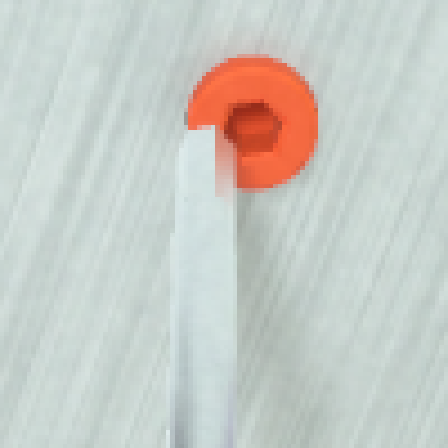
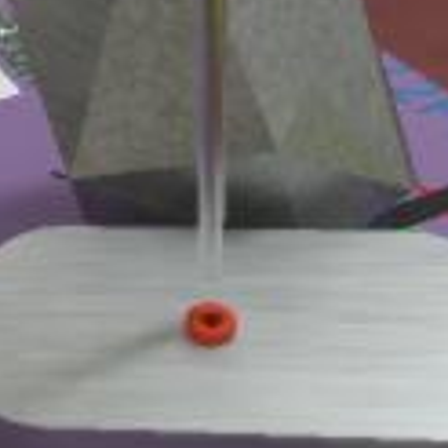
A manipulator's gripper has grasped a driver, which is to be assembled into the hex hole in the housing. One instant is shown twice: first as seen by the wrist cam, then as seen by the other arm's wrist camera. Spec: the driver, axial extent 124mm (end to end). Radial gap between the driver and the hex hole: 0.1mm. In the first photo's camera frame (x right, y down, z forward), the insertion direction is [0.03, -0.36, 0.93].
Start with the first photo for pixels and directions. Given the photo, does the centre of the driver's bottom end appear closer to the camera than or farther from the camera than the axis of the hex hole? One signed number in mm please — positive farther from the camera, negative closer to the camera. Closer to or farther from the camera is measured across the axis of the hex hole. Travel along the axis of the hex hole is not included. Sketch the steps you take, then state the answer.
The first photo: tip at (206, 150), hex hole at (253, 131)
The second photo: tip at (210, 279), hex hole at (210, 318)
Let g be the gap along the axis, d the offset away from the first photo's camera, and s the offset to the right in the first photo
s ≈ -2.7 mm
In the first photo it looks 0.9 mm out along the axis: 0.33 g + 0.94 d + 0.02 s = 0.9
In the second photo it looks 5.6 mm out along the axis: 0.74 g - 0.31 d - 0.6 s = 5.6
Solving: g = 5.1 mm, d = -0.8 mm
Answer: -0.8
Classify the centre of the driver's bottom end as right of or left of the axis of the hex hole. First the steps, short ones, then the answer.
Tip at (206, 150), hex hole at (253, 131)
Gap along the axis ≈ 5.0 mm
Pushed straight in, it lands at (205, 120)
Its miss has a component of 47.6 px left
Scale that way ≈ 17.54 px/mm
Offset = 47.6 / 17.54 = 2.7 mm
Answer: Left
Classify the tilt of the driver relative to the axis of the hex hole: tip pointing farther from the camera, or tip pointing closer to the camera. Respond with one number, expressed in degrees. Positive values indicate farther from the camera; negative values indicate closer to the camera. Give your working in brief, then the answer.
If it were straight, the driver would be seen about 20° from end-on
It's seen about 23° from end-on
Its back end leans 23 - 20 = 3° farther from the camera, so its tip points closer to the camera
Answer: -3
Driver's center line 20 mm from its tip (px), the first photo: (203, 302)
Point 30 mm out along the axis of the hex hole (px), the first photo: (268, 334)
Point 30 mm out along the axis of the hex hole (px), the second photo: (225, 143)
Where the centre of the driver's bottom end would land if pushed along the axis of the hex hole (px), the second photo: (208, 305)
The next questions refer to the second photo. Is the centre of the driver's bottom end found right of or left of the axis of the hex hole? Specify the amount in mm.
0.5 mm left
